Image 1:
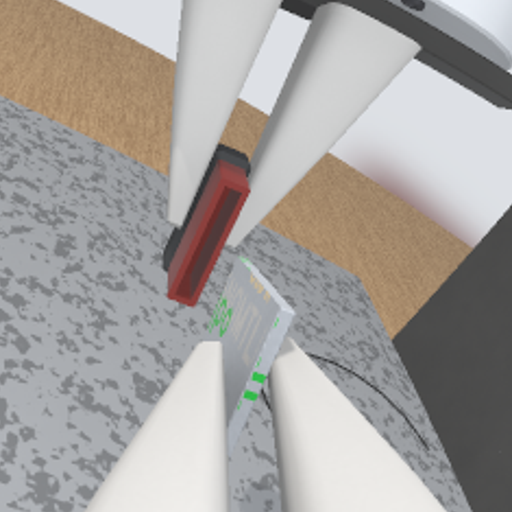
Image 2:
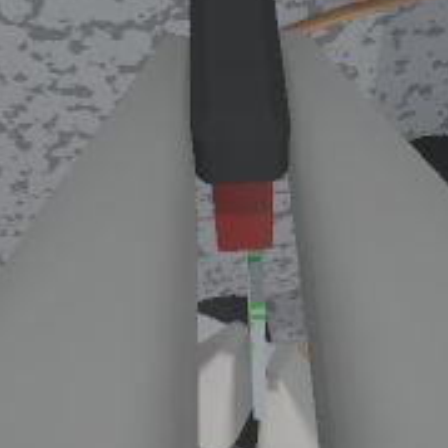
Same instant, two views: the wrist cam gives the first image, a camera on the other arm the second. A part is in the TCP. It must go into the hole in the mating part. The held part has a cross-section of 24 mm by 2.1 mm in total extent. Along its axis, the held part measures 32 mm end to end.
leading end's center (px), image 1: [215, 323]
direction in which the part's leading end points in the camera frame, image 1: [-0.11, -0.31, 0.94]

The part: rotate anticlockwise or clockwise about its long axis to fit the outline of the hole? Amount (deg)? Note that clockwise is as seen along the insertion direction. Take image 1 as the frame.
0°

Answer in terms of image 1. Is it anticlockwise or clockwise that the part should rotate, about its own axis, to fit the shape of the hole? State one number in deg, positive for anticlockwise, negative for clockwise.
0

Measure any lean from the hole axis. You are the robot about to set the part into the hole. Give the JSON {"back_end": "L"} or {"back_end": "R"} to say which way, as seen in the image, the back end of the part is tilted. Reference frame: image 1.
{"back_end": "R"}

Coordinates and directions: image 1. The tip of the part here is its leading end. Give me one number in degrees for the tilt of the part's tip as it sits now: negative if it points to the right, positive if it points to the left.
+6°
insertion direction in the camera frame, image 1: [-0.02, -0.51, 0.86]
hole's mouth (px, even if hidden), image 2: [239, 154]

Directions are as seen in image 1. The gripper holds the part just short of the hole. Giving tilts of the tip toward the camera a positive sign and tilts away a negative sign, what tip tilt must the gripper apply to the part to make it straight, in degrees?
+12°
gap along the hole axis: 26.8 mm
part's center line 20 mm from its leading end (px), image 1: [234, 365]

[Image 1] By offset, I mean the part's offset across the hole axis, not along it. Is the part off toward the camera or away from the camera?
away from the camera

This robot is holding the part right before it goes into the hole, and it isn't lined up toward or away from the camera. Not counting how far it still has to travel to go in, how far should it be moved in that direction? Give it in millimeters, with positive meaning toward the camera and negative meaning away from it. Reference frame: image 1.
+3.0 mm
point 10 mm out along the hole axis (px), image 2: [240, 199]
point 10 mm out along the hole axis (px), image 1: [208, 265]
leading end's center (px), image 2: [254, 245]
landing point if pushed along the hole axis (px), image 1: [210, 258]

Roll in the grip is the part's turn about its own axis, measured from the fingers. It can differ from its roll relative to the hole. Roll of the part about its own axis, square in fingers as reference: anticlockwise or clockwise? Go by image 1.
clockwise
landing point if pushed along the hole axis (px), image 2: [252, 138]
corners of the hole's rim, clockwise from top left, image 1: [225, 186], [242, 193], [190, 300], [174, 294]
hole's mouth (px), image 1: [207, 245]
